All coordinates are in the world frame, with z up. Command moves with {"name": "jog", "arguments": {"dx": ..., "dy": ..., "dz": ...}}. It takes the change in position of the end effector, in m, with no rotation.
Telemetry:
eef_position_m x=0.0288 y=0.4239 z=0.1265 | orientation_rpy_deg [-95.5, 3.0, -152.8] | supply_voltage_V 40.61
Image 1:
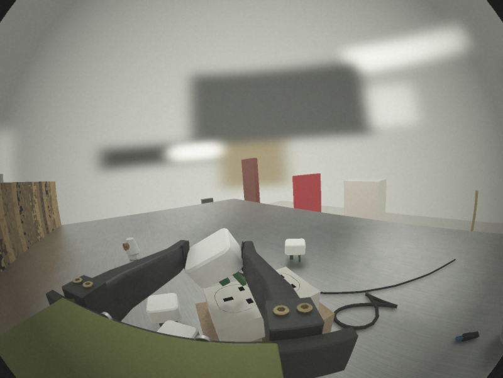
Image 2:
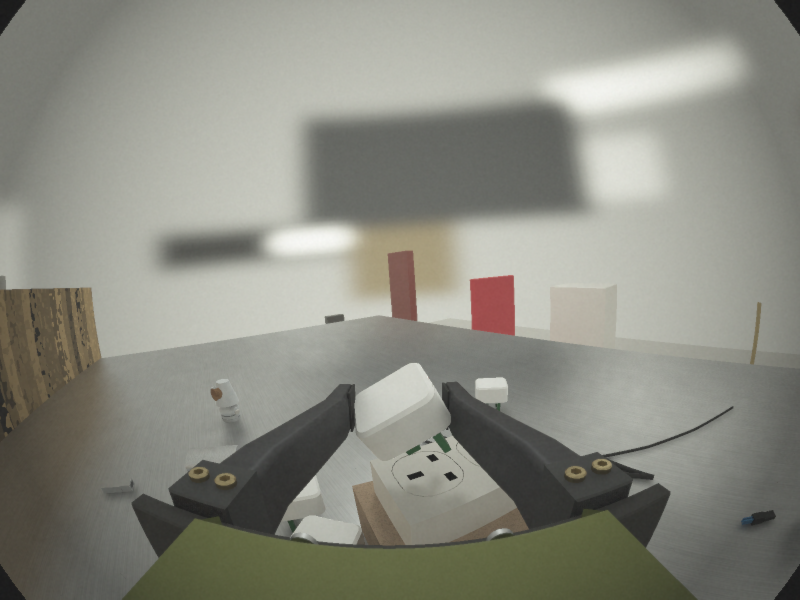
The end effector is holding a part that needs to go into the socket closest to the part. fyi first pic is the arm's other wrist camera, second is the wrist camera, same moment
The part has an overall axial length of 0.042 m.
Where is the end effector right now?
x=0.0288 y=0.4239 z=0.1265
